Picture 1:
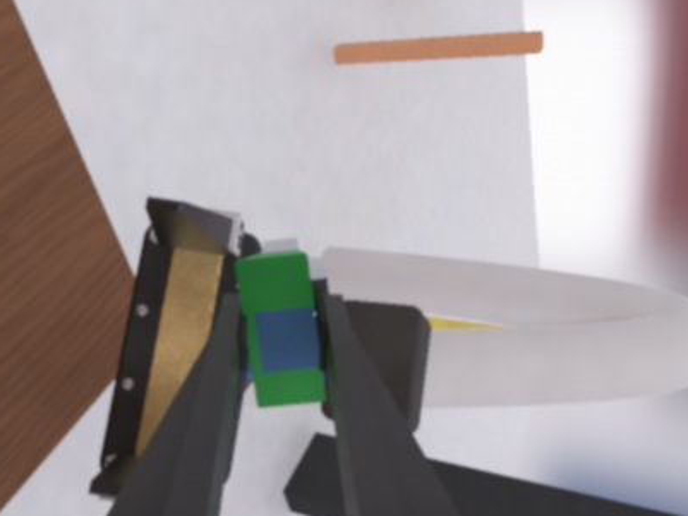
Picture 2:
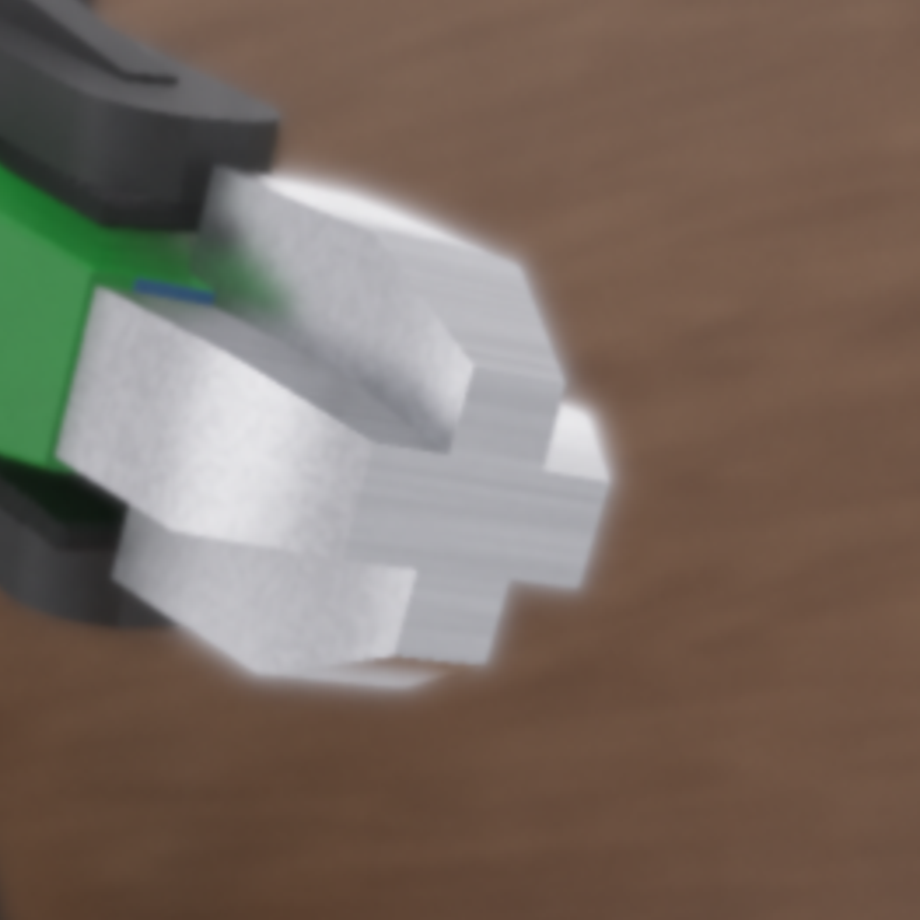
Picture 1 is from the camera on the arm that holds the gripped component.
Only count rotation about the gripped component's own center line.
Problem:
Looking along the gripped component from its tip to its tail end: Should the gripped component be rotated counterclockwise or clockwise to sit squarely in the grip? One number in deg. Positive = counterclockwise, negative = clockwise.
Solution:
7
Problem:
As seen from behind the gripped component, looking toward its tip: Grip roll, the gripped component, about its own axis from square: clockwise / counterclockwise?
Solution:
counterclockwise
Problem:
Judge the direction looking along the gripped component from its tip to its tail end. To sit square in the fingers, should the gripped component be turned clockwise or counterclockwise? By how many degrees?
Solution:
counterclockwise, 7°
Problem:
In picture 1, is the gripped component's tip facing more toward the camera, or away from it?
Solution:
away
